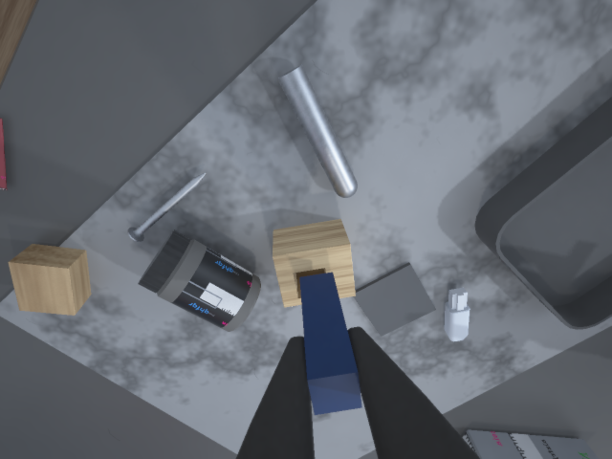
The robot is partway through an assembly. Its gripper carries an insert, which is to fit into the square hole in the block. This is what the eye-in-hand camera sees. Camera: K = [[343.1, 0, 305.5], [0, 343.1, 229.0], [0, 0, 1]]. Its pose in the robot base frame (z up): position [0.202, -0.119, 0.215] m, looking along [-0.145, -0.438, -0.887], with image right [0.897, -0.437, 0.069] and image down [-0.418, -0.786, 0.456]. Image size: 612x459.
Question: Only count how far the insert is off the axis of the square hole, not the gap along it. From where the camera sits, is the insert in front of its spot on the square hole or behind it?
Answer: in front

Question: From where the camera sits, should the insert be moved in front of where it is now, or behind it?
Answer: behind

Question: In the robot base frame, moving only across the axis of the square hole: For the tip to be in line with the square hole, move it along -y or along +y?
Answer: -y

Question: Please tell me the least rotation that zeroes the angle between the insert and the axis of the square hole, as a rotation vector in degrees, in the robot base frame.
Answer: [4, -1, 0]

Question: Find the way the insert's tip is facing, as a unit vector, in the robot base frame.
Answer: [-0.02, -0.06, -1.00]

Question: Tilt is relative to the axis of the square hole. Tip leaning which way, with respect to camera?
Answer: Away from the camera.

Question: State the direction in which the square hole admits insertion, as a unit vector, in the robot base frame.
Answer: [0.00, 0.00, -1.00]

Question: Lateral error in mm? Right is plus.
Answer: 3.9 mm

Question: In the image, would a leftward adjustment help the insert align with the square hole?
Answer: Yes
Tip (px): [318, 288]
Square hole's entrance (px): [311, 283]
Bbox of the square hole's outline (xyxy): [293, 267, 328, 298]
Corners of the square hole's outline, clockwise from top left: [293, 273], [325, 267], [328, 293], [298, 298]
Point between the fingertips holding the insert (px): [327, 343]
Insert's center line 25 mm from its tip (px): [322, 314]
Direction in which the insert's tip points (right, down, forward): [-0.06, -0.40, 0.92]
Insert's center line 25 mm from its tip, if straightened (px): [323, 316]
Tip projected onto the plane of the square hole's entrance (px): [316, 278]
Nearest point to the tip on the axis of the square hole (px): [312, 293]
